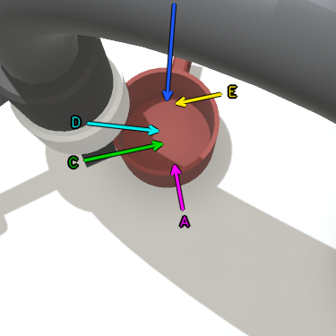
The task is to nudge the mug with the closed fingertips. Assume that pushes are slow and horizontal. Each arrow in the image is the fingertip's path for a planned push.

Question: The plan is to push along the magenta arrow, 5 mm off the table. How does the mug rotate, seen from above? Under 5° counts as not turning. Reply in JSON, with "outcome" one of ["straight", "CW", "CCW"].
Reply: {"outcome": "straight"}
